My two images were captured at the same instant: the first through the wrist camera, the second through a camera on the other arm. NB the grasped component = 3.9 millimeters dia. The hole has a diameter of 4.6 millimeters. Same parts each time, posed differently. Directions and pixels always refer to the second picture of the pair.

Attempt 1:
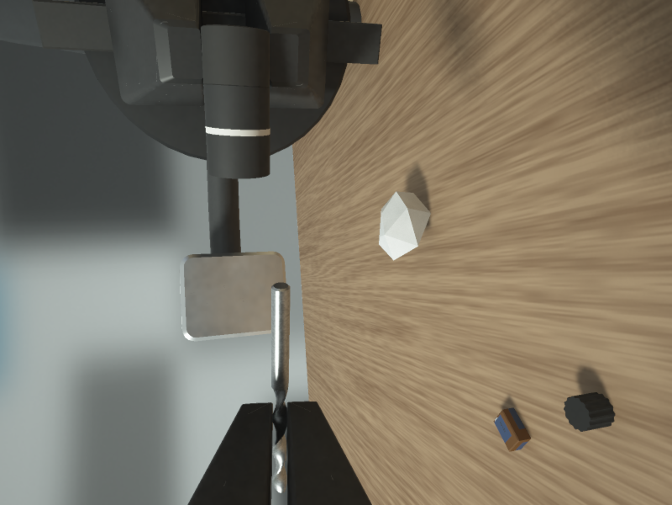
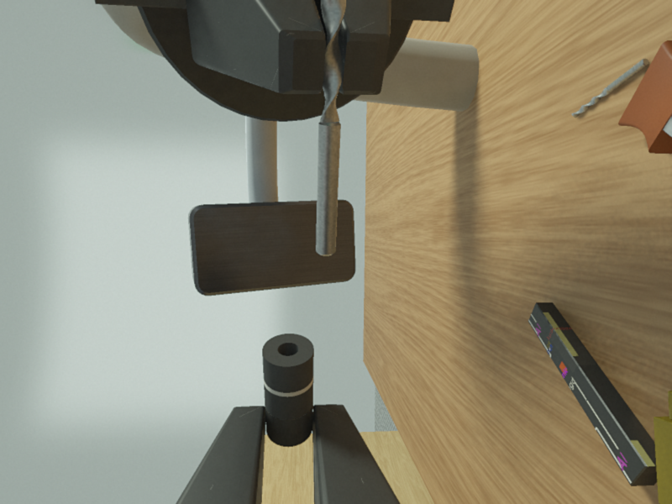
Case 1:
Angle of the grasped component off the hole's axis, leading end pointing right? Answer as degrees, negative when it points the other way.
0

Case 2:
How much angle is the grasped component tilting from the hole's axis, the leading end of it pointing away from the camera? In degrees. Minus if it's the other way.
+1

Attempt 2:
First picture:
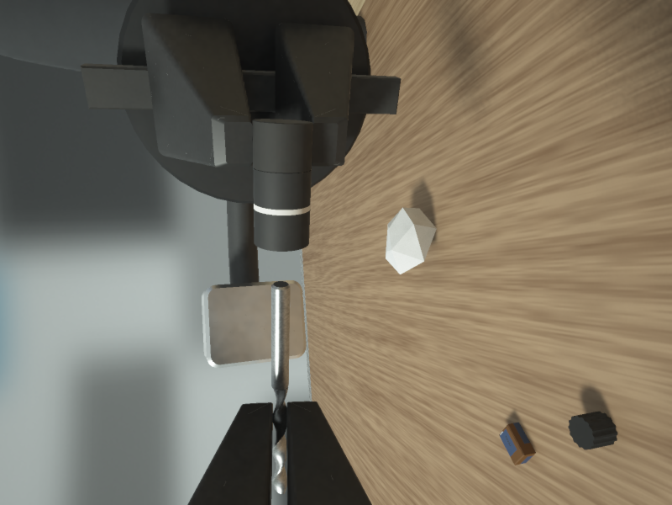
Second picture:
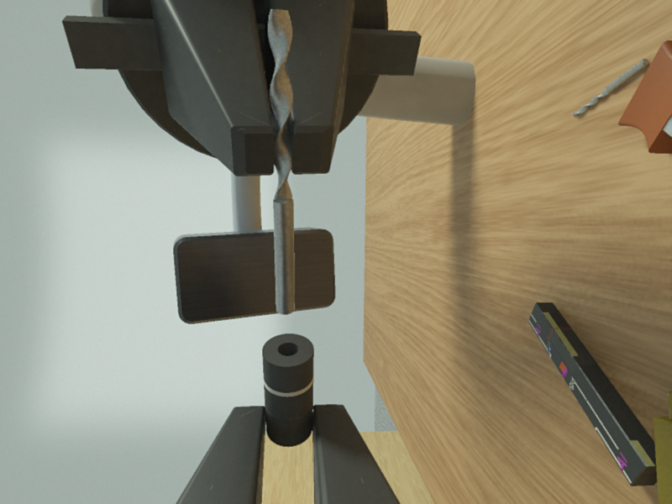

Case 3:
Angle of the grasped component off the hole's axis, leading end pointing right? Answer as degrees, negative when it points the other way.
0

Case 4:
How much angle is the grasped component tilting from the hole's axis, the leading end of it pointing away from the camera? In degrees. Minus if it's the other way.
0

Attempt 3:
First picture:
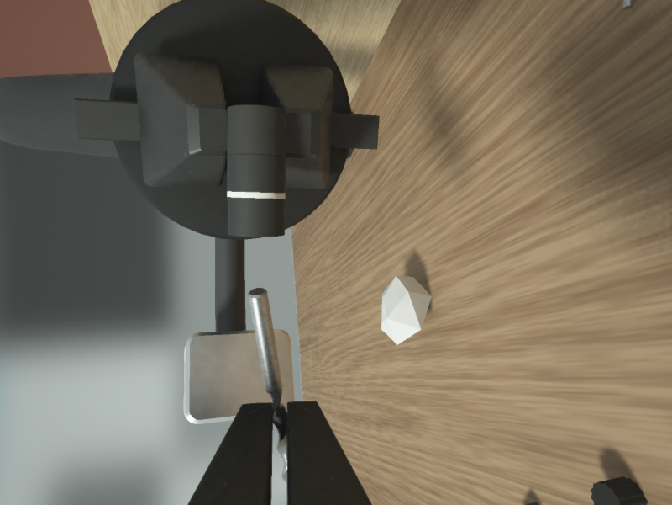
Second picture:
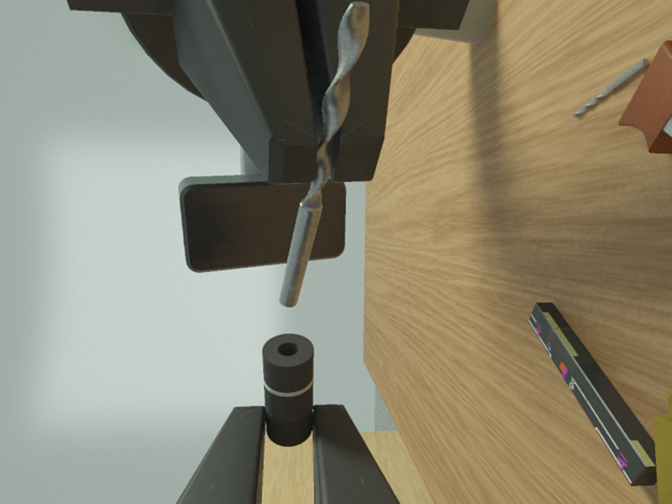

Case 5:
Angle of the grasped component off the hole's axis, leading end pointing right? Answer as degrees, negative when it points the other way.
-10

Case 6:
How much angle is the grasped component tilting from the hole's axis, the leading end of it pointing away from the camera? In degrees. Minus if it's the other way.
+15

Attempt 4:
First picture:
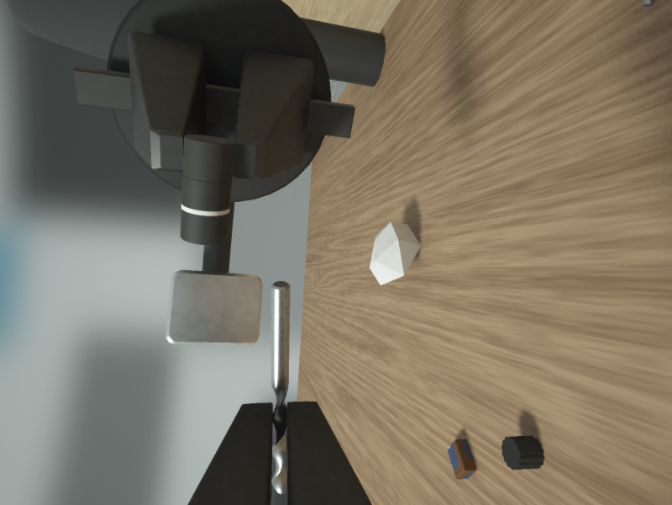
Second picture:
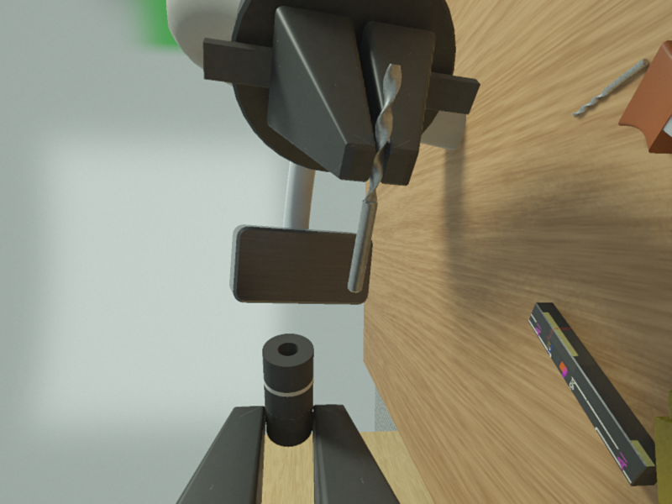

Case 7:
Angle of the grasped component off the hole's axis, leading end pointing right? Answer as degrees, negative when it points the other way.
-6

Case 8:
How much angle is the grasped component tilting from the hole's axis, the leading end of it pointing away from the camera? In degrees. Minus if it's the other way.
-1

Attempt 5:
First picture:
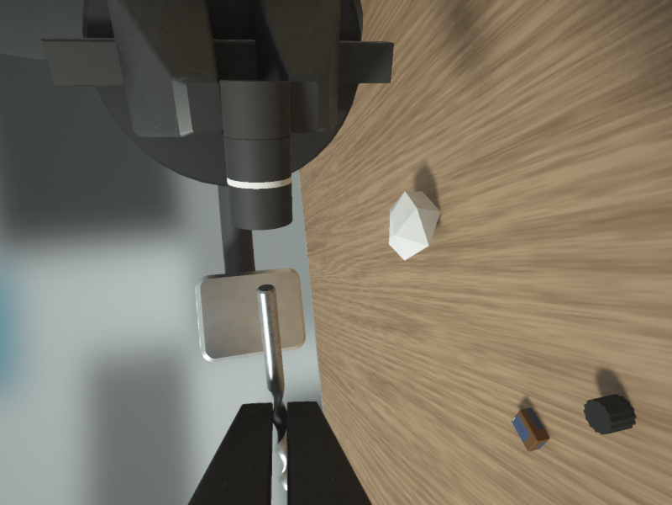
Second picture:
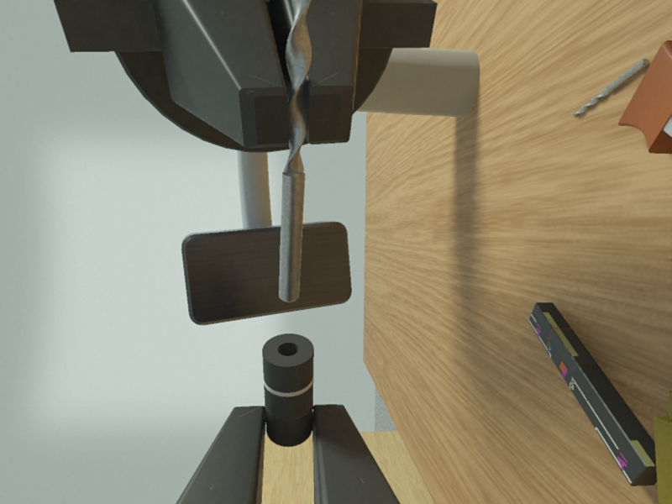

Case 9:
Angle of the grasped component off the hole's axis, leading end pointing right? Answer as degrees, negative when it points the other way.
-3

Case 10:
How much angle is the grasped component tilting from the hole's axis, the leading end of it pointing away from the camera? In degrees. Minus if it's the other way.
+1
